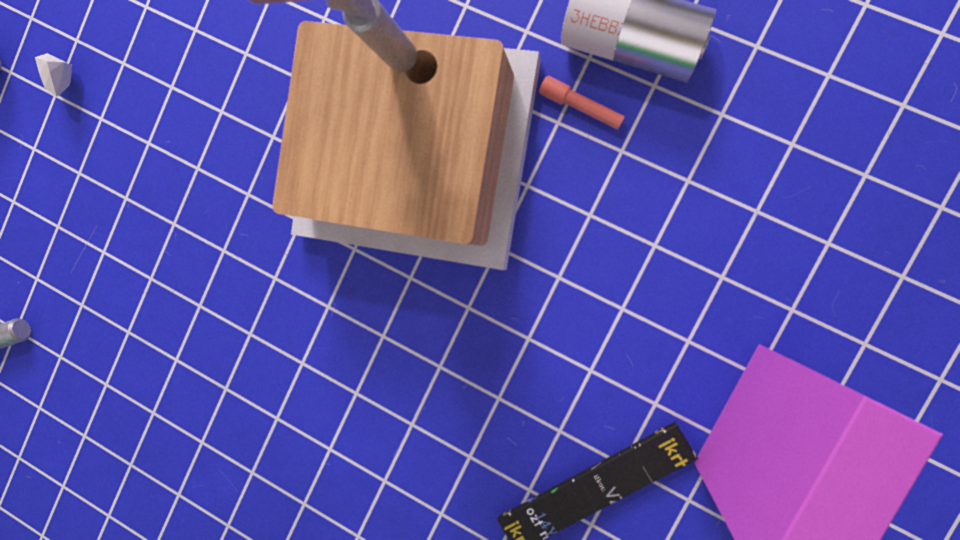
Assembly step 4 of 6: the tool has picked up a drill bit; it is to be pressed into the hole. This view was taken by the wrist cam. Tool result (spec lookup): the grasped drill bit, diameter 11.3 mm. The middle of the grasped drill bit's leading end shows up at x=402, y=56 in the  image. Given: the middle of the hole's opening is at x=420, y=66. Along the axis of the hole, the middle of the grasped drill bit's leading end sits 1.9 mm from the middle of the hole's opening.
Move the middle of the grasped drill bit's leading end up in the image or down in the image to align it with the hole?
Down
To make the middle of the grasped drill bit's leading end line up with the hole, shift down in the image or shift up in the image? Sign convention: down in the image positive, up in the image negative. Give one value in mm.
+3
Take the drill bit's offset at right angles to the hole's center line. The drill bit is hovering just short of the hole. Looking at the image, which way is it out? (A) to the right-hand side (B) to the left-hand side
B
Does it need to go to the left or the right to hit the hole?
right
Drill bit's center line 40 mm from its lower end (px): x=358, y=8
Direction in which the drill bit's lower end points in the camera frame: [0.18, -0.02, 0.98]
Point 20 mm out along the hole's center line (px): x=403, y=46
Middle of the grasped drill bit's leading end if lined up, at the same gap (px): x=419, y=65
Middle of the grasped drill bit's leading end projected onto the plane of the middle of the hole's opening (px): x=404, y=58
